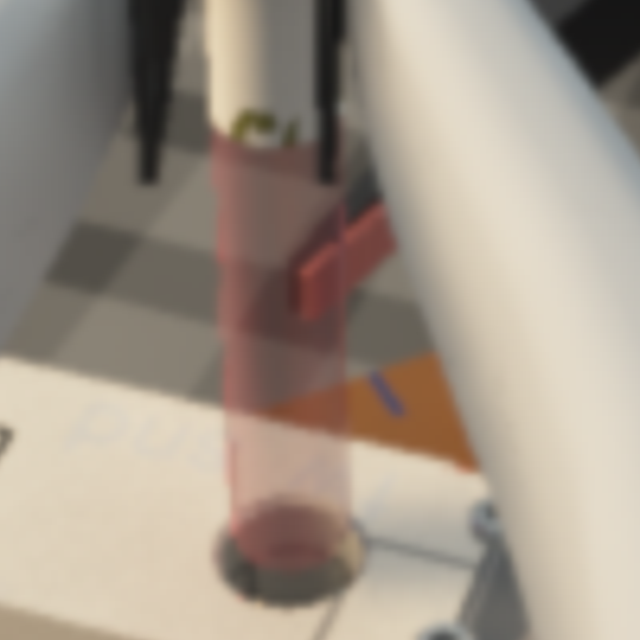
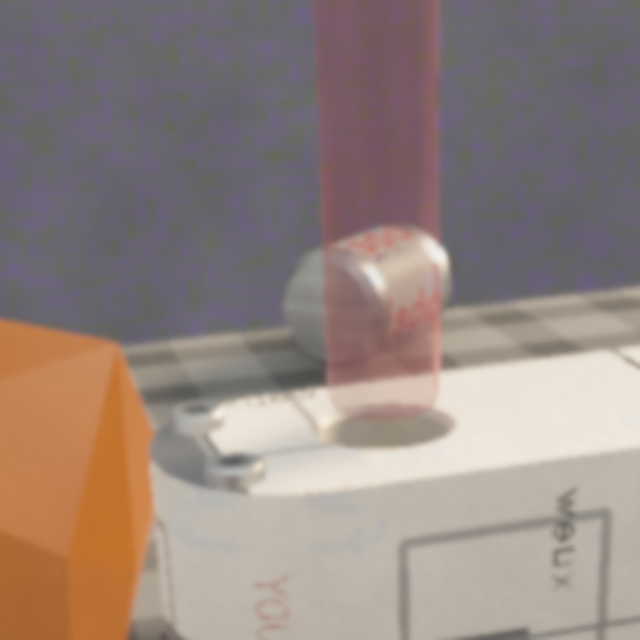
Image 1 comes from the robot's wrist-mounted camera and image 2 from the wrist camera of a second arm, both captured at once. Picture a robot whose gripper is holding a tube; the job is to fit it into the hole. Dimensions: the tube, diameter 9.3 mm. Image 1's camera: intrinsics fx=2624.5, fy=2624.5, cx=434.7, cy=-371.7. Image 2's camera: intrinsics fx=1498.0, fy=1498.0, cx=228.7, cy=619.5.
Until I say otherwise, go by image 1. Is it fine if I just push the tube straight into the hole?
Yes. It's lined up and straight, so slide it straight in.
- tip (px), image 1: (290, 532)
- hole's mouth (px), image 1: (290, 550)
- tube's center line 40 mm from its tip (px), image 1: (277, 106)
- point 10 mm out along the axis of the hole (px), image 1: (287, 451)
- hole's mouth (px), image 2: (384, 425)
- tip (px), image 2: (383, 404)
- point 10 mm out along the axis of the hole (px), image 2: (381, 309)
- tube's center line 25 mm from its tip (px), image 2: (377, 94)
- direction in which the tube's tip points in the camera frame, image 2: [0.06, 0.90, 0.43]
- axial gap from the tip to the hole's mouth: 2 mm
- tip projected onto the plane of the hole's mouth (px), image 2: (384, 425)
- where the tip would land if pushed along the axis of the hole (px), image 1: (290, 550)
